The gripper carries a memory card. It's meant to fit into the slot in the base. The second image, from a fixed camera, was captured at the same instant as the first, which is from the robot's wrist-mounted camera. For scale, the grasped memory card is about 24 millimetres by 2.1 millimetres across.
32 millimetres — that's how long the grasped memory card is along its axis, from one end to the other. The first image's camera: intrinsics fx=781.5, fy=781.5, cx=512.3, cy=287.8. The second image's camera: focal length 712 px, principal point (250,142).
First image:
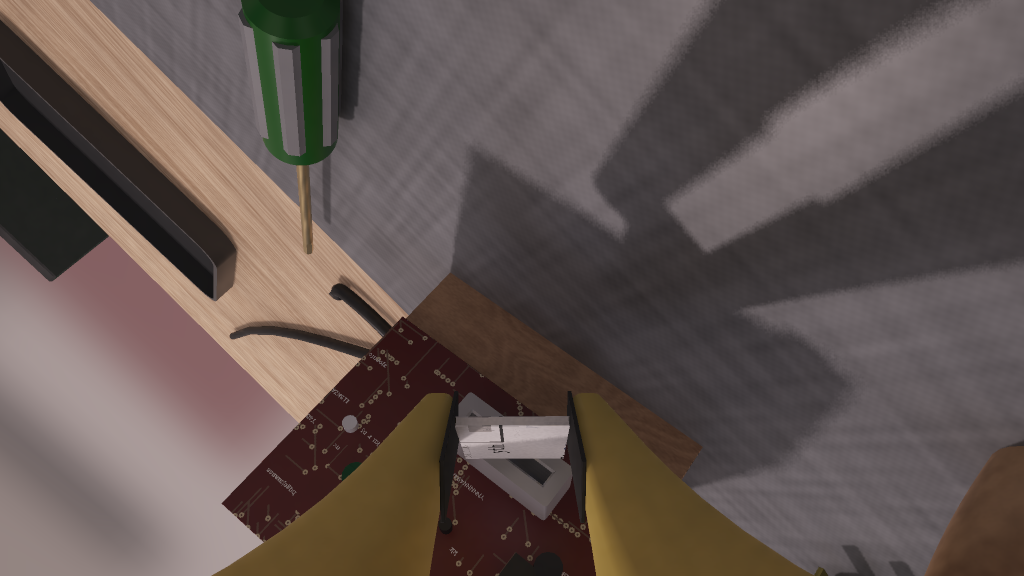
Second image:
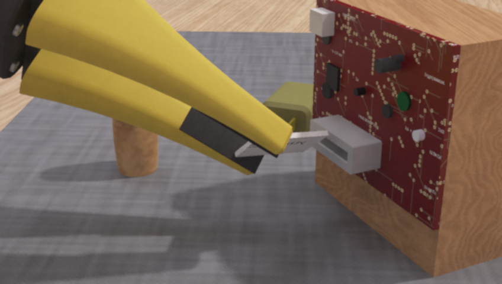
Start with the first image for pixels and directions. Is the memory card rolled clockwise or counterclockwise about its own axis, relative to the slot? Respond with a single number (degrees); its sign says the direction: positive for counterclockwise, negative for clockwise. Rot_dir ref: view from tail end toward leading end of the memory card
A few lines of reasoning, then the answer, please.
Across its leading end, its midline runs from (465,454) to (563,454)
Matched to the slot, that would run from (476,425) to (553,484)
So it's rolled about 38° counterclockwise
Final answer: 38
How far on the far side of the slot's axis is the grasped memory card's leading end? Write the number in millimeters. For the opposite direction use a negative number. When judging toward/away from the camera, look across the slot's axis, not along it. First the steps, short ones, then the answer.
The first image: leading end at (514,454), slot at (506,447)
The second image: leading end at (315,141), slot at (330,146)
Let g be the gap along the axis, d the offset away from the first image's camera, and s the offset to the right in the first image
s ≈ 2.0 mm
In the first image it looks -1.8 mm out along the axis: 0.32 g + 0.95 d - 0.01 s = -1.8
In the second image it looks 5.5 mm out along the axis: 0.87 g - 0.09 d + 0.48 s = 5.5
Solving: g = 4.9 mm, d = -3.5 mm
Final answer: -3.5
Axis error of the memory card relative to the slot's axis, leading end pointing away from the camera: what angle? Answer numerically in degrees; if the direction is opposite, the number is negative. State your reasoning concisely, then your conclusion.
If it were straight, the memory card would be seen about 18° from end-on
It's seen about 12° from end-on
Its tail end leans 18 - 12 = 6° towards the camera, so its leading end points away from the camera
Final answer: 6
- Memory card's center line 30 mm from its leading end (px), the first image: (512,423)
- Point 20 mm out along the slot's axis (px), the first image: (506,418)
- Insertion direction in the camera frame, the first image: [0.00, 0.50, 0.86]
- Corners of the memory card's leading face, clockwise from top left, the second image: (303,147), (328,130), (329,135), (304,151)
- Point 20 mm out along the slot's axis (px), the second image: (287,154)
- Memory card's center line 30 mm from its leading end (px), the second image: (249,146)
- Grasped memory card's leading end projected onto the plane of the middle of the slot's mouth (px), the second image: (325,139)
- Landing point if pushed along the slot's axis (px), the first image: (514,460)
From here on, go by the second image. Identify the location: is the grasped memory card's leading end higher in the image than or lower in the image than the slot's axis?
Higher
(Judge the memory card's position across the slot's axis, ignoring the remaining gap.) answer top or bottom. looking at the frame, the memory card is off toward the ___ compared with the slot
top
